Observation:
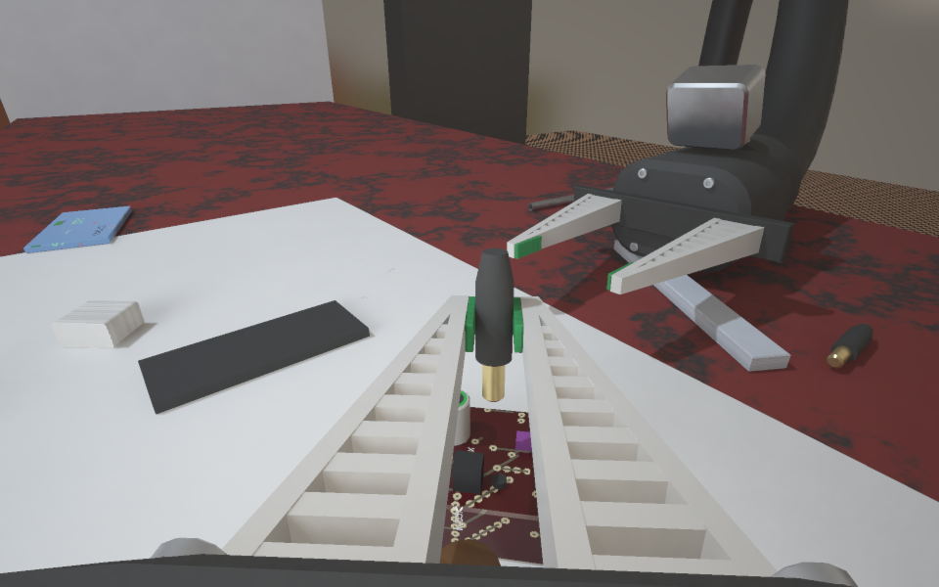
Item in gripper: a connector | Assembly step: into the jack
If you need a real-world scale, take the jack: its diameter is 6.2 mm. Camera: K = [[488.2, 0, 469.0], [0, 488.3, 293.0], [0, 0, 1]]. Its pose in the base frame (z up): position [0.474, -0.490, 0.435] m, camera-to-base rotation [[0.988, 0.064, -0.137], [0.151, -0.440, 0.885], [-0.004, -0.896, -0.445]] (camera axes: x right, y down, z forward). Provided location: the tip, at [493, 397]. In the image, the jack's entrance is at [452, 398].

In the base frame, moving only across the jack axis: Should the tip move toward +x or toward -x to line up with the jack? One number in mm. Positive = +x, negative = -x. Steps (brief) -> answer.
Move to the right ≈ -10.4 mm, along [0.99, 0.15, 0.00]
Move away from the viewer ≈ 7.5 mm, along [-0.15, 0.99, 0.00]
x: -10.4 × 0.99 + 7.5 × -0.15 = -11.4 mm
=> -11.4

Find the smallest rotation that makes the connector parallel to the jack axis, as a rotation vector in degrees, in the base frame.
[6, 1, 0]

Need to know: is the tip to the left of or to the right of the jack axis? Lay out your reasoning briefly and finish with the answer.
Tip at [493, 397], jack at [452, 398]
Gap along the axis ≈ 6.1 mm
Pushed straight in, it lands at [492, 417]
Its miss has a component of 40.6 px to the right
Scale that way ≈ 3.9 px/mm
Offset = 40.6 / 3.9 = 10.4 mm
=> right

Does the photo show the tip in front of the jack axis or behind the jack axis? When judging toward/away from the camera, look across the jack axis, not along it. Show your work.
Tip at [493, 397], jack at [452, 398]
Gap along the axis ≈ 6.1 mm
Pushed straight in, it lands at [492, 417]
Its miss has a component of 19.2 px toward the viewer
Scale that way ≈ 2.55 px/mm
Offset = 19.2 / 2.55 = 7.5 mm
=> in front

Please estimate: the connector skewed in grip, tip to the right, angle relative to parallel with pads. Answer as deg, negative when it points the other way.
0

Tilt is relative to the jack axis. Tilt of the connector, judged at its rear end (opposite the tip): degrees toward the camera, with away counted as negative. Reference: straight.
-6°

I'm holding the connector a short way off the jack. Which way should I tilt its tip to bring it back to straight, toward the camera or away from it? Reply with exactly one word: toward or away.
away
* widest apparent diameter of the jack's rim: 23 px
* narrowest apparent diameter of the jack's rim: 15 px
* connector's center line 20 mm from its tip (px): [494, 322]
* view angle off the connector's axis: 57 deg
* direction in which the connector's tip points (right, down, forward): [0.01, 0.94, 0.35]
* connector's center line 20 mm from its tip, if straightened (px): [494, 326]
